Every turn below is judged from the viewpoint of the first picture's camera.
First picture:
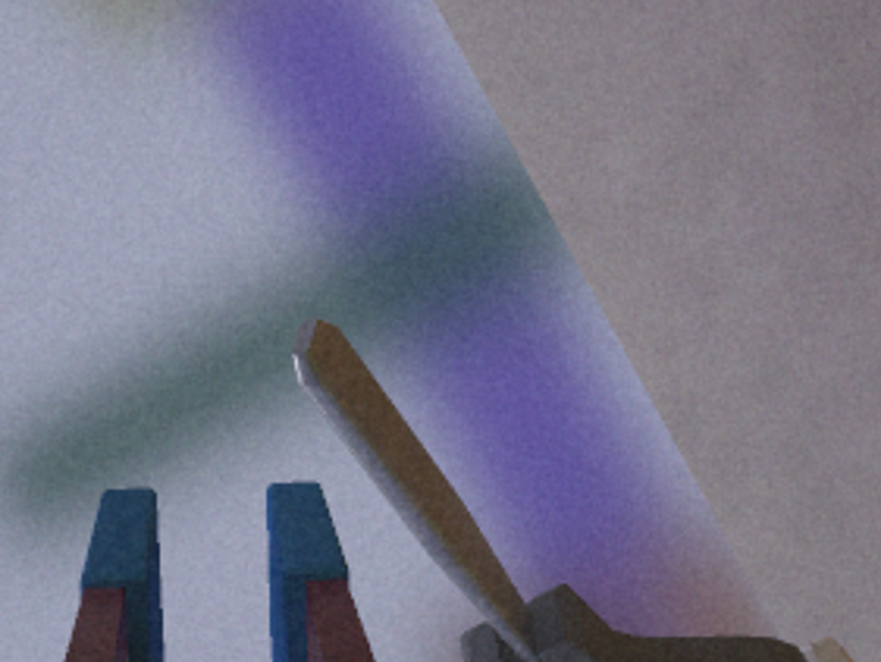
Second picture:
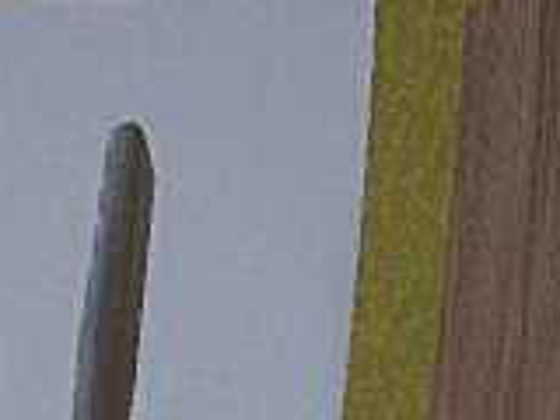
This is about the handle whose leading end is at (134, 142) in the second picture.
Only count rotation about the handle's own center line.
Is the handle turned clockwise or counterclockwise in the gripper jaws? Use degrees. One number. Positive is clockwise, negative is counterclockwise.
14
